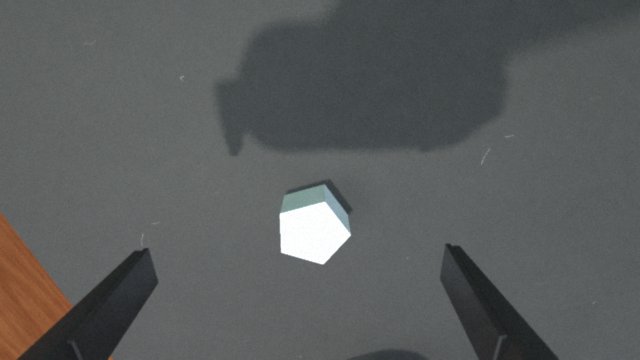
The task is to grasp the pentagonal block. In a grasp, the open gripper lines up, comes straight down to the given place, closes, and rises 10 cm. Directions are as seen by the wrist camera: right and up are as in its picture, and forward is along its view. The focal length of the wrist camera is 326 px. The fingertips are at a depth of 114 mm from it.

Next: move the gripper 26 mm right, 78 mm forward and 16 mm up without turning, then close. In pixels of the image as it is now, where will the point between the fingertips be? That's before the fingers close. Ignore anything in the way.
[349, 203]

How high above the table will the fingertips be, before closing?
12 mm

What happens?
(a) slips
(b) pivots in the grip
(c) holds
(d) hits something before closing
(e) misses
c

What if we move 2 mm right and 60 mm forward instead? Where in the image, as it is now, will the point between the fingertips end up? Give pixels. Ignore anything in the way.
[309, 234]

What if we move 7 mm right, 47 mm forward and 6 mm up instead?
[318, 227]

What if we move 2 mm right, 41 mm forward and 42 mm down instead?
[307, 328]

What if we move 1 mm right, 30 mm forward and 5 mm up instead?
[304, 235]
